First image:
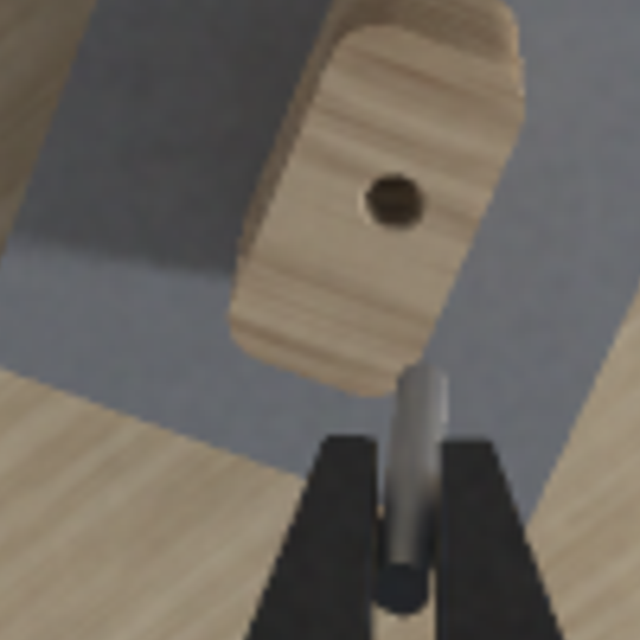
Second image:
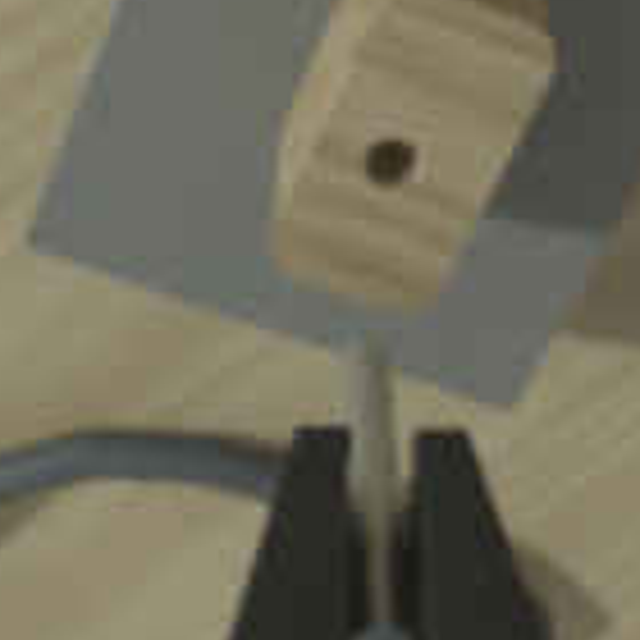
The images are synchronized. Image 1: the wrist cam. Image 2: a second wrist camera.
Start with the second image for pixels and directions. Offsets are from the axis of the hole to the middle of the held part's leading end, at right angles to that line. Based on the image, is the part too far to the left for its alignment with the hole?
Yes
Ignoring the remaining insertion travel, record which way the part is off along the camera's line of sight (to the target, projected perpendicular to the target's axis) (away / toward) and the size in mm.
Toward, 1.6 mm
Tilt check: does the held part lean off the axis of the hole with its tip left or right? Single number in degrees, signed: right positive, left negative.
-2.5
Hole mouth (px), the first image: [392, 204]
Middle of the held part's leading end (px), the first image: [422, 386]
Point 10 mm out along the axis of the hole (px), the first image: [391, 243]
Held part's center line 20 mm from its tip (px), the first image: [410, 497]
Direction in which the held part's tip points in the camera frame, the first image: [0.02, -0.27, 0.96]
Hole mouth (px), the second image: [393, 164]
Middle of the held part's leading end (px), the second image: [363, 362]
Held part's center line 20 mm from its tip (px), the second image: [373, 514]
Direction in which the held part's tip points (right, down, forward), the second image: [-0.09, -0.41, 0.91]
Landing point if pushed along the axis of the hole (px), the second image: [365, 151]
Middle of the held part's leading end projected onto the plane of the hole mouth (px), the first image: [423, 218]
